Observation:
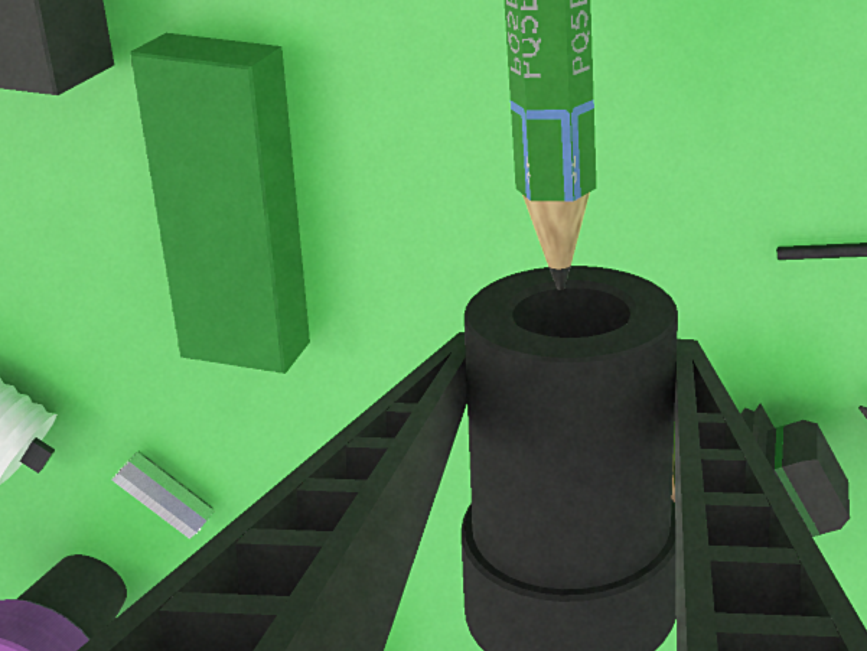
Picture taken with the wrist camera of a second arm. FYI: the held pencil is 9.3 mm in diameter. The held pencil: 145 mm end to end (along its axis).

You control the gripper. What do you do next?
Swing the held pencil's tail end 2 degrees right, pivoting on its leading end. Shift the held pencil 2 mm away from the camera. Then guide it straight in.
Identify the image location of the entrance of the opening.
(571, 307)
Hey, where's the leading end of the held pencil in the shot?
(560, 288)
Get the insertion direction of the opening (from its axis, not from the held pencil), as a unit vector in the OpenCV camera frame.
[-0.02, 0.95, 0.32]
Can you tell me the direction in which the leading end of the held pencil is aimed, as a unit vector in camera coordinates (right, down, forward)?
[0.02, 0.94, 0.34]
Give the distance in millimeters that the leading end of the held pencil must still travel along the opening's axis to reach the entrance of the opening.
4 mm
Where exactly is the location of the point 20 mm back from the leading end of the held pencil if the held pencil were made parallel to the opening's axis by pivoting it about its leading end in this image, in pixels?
(559, 125)
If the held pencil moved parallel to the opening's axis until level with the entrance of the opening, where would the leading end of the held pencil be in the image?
(560, 314)
